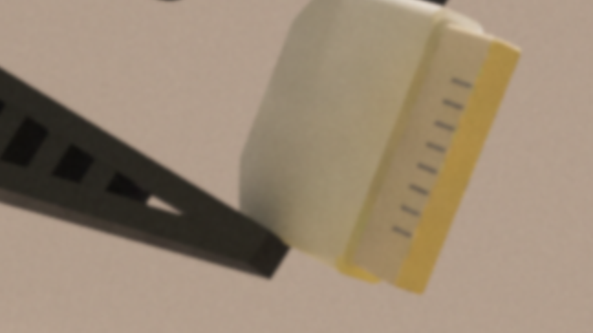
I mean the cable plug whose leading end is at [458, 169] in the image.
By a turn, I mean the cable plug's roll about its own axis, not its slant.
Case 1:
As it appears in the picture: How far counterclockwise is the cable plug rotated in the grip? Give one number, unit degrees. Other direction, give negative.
+13.6

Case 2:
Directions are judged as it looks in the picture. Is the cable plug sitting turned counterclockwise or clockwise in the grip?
counterclockwise

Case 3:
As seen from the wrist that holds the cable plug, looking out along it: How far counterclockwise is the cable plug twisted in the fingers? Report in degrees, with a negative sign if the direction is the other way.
-13.6
